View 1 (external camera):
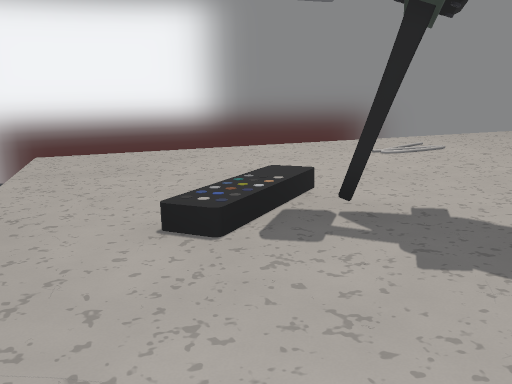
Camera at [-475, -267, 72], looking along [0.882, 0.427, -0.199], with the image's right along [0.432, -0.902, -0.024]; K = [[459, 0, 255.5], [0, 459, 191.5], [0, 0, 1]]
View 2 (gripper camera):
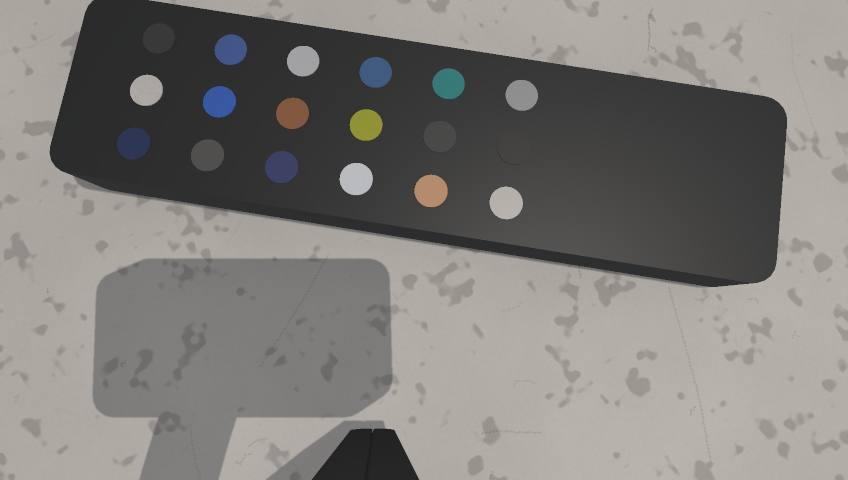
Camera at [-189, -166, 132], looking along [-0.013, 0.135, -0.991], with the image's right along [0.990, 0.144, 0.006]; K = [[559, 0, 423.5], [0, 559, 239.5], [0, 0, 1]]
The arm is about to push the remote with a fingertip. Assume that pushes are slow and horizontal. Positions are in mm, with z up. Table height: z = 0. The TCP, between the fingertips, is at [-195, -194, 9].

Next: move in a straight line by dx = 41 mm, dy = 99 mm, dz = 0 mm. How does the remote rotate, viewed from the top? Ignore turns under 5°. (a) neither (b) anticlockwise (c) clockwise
b
